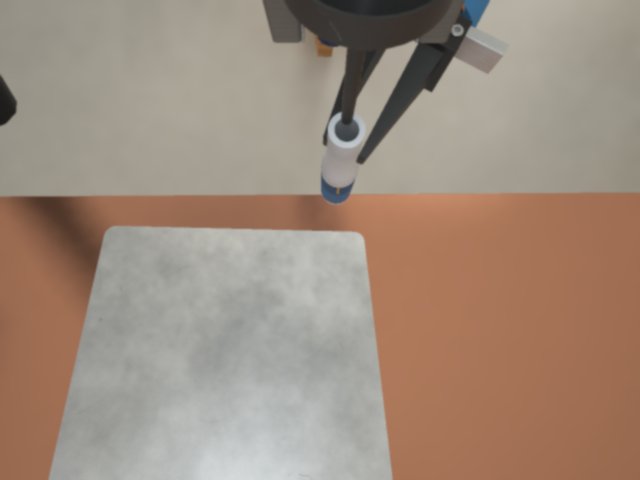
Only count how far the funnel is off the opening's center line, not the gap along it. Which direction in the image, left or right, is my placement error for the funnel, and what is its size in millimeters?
Left, 0.8 mm
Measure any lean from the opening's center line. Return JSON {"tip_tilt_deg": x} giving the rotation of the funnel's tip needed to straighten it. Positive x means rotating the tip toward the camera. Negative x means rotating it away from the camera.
{"tip_tilt_deg": -7.0}
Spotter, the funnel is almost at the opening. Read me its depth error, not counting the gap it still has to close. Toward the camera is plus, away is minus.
-3.9 mm
